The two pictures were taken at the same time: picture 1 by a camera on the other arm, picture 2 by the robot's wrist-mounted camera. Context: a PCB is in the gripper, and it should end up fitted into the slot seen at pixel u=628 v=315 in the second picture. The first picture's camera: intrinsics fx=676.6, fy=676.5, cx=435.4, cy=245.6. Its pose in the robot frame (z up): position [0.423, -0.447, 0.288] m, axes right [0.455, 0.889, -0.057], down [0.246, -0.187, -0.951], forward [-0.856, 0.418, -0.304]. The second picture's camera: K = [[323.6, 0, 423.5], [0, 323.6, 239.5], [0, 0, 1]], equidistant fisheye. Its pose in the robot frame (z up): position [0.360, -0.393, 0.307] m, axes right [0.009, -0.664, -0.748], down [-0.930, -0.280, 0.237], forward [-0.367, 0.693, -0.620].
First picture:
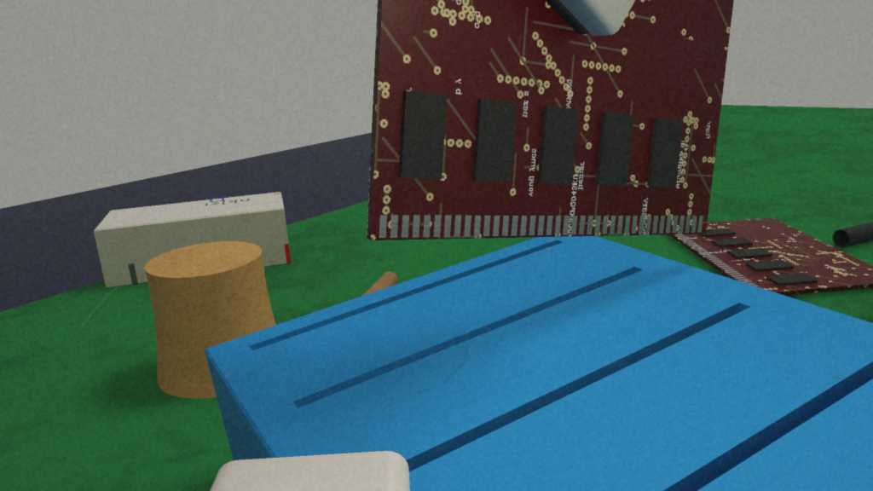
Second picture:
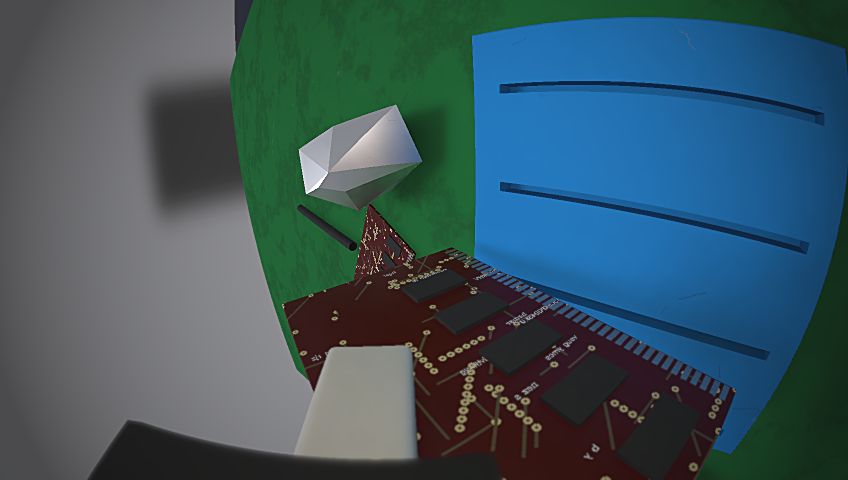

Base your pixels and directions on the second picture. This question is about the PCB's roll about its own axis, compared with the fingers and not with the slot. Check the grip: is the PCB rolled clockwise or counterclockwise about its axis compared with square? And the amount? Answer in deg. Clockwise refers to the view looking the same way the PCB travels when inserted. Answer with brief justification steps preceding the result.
Across its leading end, its midline runs from (456, 251) to (726, 388)
Square in the fingers, that would run from (456, 252) to (727, 386)
So it's rolled about 1° clockwise
Answer: 1 degree clockwise
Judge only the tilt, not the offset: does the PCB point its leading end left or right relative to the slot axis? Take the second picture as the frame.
right
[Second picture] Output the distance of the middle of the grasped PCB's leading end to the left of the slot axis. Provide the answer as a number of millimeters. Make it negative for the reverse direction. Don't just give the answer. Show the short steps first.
Leading end at (562, 304), slot at (628, 315)
Gap along the axis ≈ 16.9 mm
Pushed straight in, it lands at (586, 277)
Its miss has a component of 51.7 px left
Scale that way ≈ 3.75 px/mm
Offset = 51.7 / 3.75 = 13.8 mm
Answer: 13.8
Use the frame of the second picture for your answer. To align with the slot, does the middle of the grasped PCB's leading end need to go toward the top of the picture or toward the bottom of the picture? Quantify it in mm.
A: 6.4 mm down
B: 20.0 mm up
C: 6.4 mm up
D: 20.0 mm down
A
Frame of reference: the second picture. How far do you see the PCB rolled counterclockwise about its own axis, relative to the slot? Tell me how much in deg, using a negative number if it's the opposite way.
0
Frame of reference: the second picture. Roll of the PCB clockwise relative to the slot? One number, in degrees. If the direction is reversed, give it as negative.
0
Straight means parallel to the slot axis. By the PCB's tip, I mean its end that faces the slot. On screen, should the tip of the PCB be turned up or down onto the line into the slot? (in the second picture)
down
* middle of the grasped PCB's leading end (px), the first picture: (562, 236)
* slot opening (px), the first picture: (490, 327)
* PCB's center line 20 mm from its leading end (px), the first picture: (572, 128)
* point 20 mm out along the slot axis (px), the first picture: (481, 231)
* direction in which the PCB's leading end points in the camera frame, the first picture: [-0.06, 0.99, 0.14]
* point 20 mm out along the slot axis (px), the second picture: (608, 359)
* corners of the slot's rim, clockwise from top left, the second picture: (499, 272), (767, 351), (763, 360), (499, 279)
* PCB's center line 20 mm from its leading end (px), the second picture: (492, 347)
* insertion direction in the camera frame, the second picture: [0.70, -0.25, 0.67]
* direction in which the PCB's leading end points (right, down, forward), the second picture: [0.85, -0.27, 0.45]
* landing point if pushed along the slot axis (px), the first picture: (567, 316)
